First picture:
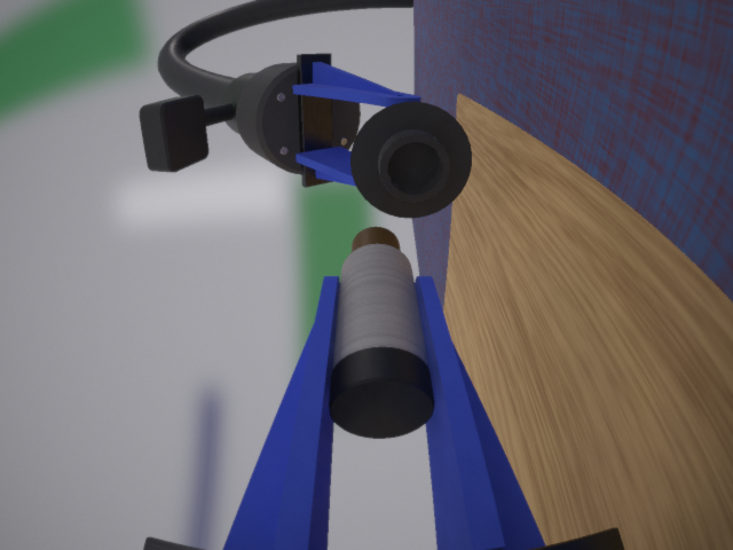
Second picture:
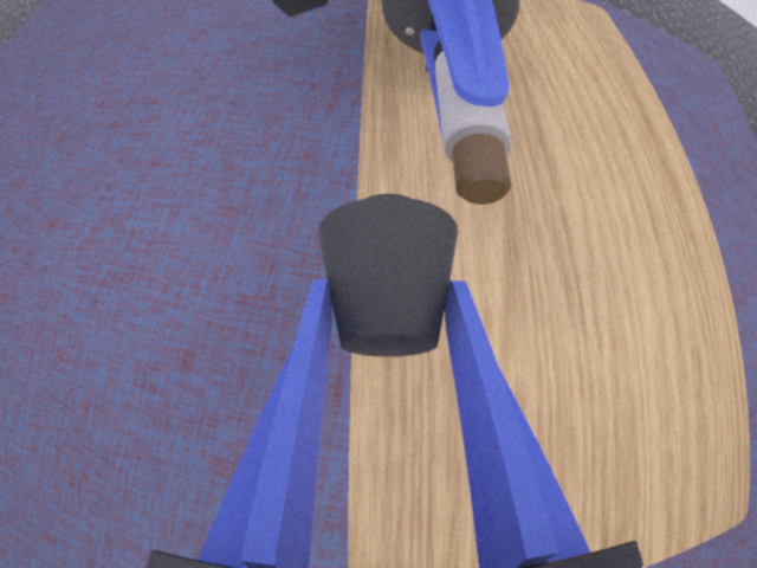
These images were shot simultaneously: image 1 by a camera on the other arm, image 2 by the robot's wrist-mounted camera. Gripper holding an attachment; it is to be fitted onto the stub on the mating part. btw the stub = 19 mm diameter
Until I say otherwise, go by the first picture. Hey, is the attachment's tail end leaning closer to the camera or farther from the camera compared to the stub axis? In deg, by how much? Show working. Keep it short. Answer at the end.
Leading end at [415, 169]
30 mm back along its center line: [406, 149]
If it were straight, that would be at [407, 147]
The difference has a component of 1.5 px farther from the camera
At about 2.16 px/mm, that's 1.5 / 2.16 = 0.7 mm
Its tail end leans asin(0.7 / 30) = 1° that way, so its leading end points closer to the camera
Answer: Farther, 1°
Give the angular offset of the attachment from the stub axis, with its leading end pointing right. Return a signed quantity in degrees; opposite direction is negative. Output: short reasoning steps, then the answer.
Leading end at [415, 169]
30 mm back along its center line: [406, 149]
If it were straight, that would be at [407, 147]
The difference has a component of 1.7 px left
At about 2.28 px/mm, that's 1.7 / 2.28 = 0.7 mm
Its tail end leans asin(0.7 / 30) = 1° that way, so its leading end points right
Answer: 1
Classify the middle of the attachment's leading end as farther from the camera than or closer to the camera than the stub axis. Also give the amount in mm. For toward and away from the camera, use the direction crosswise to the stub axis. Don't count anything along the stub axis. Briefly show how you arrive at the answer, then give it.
The first picture: leading end at [415, 169], stub at [375, 245]
The second picture: leading end at [387, 214], stub at [484, 192]
Let g be the gap along the axis, d the offset away from the first picture's camera, and s the offset to the right in the first picture
s ≈ 19.6 mm
In the first picture it looks 27.4 mm out along the axis: 0.5 g - 0.86 d + 0.11 s = 27.4
In the second picture it looks 3.5 mm out along the axis: 0.83 g + 0.27 d + 0.49 s = 3.5
Solving: g = 1.8 mm, d = -28.3 mm
Answer: Closer, 28.3 mm
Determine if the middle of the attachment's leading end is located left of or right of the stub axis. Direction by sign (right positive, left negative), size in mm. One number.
19.6
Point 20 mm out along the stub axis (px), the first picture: [374, 222]
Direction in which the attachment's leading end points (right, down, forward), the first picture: [0.02, 0.54, -0.84]
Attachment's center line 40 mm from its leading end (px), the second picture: [389, 324]
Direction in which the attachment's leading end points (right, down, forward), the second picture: [0.00, -0.93, 0.38]
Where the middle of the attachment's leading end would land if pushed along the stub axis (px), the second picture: [388, 210]
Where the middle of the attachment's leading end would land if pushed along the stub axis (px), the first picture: [416, 170]
